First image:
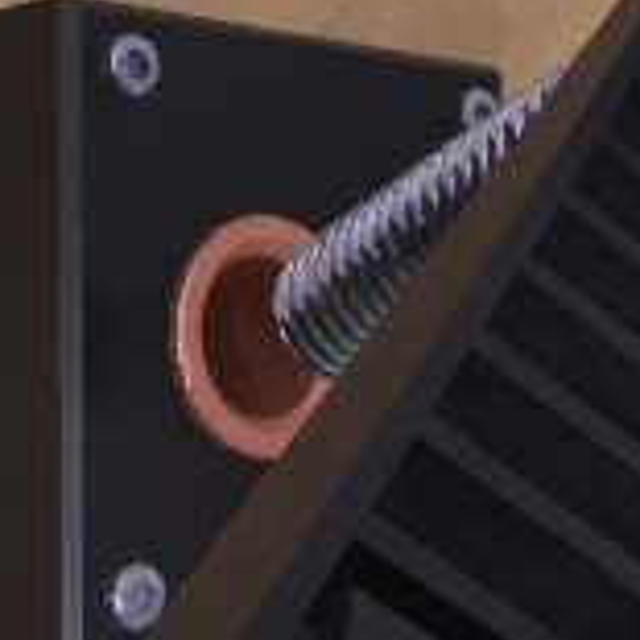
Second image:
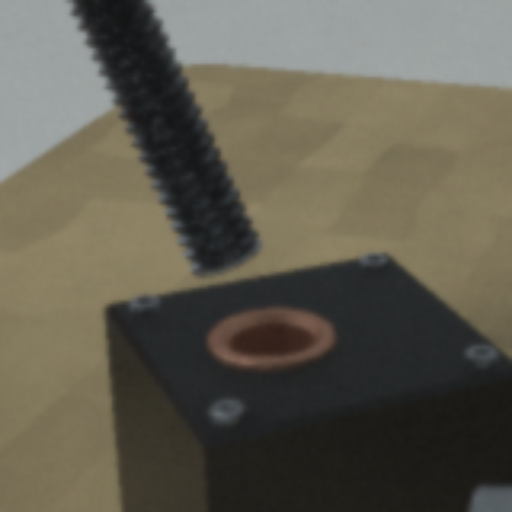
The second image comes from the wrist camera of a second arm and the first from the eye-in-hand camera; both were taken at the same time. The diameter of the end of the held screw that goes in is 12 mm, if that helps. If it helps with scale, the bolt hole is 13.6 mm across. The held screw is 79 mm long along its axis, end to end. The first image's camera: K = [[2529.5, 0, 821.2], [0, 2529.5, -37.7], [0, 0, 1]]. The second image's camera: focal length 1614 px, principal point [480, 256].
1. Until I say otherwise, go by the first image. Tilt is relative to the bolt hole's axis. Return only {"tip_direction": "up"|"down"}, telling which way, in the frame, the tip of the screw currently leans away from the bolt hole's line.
{"tip_direction": "down"}
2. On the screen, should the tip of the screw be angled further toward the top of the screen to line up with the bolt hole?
Yes
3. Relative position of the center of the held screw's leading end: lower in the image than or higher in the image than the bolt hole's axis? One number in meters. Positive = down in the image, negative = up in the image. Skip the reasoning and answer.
-0.0009
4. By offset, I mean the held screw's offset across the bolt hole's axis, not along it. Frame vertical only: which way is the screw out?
Toward the top
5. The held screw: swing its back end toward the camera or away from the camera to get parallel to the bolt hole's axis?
Away
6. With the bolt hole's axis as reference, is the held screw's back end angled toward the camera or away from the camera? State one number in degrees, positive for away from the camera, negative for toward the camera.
-17
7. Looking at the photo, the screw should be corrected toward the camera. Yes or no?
No
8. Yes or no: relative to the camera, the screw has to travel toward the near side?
No
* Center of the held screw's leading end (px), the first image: [340, 313]
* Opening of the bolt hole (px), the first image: [274, 335]
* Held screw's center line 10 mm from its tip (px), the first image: [400, 273]
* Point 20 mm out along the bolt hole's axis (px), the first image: [455, 308]
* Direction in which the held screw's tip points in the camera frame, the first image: [-0.58, 0.39, 0.71]
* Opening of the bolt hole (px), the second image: [271, 334]
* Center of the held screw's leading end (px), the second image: [228, 260]
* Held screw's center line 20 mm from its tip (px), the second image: [174, 142]
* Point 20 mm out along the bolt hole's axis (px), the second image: [266, 216]
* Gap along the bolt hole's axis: 0.0139 m
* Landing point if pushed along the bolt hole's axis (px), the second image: [232, 342]
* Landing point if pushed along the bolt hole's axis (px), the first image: [215, 332]
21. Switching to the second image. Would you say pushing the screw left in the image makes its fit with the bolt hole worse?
Yes
